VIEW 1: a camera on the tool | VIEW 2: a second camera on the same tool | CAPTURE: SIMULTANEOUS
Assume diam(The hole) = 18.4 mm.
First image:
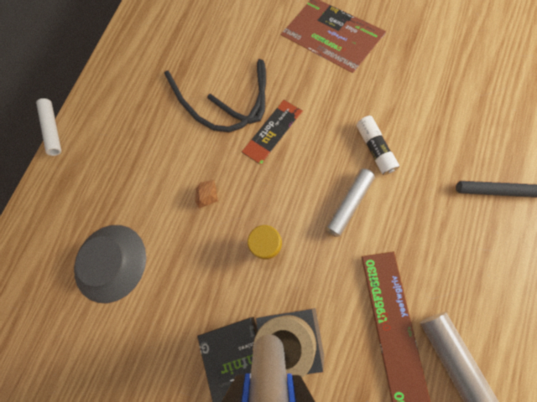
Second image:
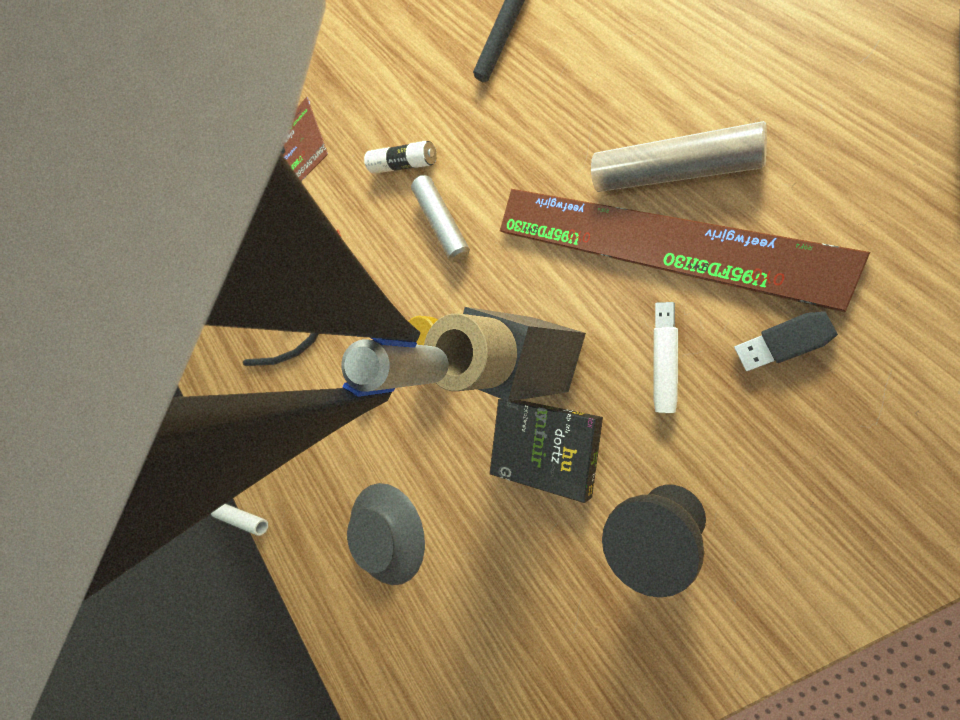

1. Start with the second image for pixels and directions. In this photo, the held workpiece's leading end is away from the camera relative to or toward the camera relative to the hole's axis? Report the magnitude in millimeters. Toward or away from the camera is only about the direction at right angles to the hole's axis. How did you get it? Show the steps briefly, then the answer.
Tip at [432, 364], hole at [453, 352]
Gap along the axis ≈ 8.2 mm
Pushed straight in, it lands at [444, 364]
Its miss has a component of 8.6 px away from the camera
Scale that way ≈ 2.05 px/mm
Offset = 8.6 / 2.05 = 4.2 mm
Final answer: 4.2 mm away

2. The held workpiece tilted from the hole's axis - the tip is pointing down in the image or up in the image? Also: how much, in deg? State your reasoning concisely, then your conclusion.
Tip at [432, 364]
50 mm back along its center line: [376, 365]
If it were straight, that would be at [329, 367]
The difference has a component of 1.8 px up in the image
At about 3.42 px/mm, that's 1.8 / 3.42 = 0.5 mm
Its back end leans asin(0.5 / 50) = 1° that way, so its tip points down in the image
Final answer: 1° down

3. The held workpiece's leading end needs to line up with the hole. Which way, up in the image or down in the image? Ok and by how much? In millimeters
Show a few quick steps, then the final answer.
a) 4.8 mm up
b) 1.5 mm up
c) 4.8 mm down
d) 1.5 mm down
Tip at [432, 364], hole at [453, 352]
Gap along the axis ≈ 8.2 mm
Pushed straight in, it lands at [444, 364]
Its miss has a component of 12.0 px down in the image
Scale that way ≈ 2.52 px/mm
Offset = 12.0 / 2.52 = 4.8 mm
Final answer: a

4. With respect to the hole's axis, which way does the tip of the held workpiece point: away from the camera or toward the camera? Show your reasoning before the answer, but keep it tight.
Tip at [432, 364]
50 mm back along its center line: [376, 365]
If it were straight, that would be at [329, 367]
The difference has a component of 40.0 px toward the camera
At about 2.43 px/mm, that's 40.0 / 2.43 = 16.5 mm
Its back end leans asin(16.5 / 50) = 19° that way, so its tip points away from the camera
Final answer: away
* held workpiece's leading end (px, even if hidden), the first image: [268, 347]
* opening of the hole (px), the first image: [283, 349]
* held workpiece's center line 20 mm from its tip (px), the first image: [268, 368]
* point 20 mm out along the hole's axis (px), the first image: [277, 355]
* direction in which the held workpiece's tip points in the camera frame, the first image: [0.00, 0.00, 1.00]
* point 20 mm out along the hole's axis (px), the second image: [421, 352]
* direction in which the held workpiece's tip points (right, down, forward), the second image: [0.22, 0.01, 0.97]
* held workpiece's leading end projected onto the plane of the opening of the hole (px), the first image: [271, 345]

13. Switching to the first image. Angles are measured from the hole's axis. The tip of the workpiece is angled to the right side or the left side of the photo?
It is angled to the left side.

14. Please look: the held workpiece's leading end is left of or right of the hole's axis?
left

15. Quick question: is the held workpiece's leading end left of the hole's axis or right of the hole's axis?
left
